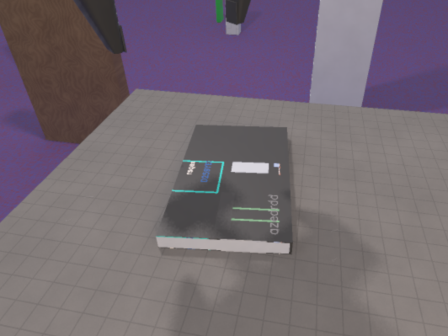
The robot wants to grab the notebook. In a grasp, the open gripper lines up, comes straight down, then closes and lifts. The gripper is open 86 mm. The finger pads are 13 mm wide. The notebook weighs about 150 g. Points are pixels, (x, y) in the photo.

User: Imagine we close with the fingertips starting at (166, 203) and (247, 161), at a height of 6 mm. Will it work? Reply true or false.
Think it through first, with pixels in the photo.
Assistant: Way in: a finger hits the notebook at (243, 152).
Answer: false
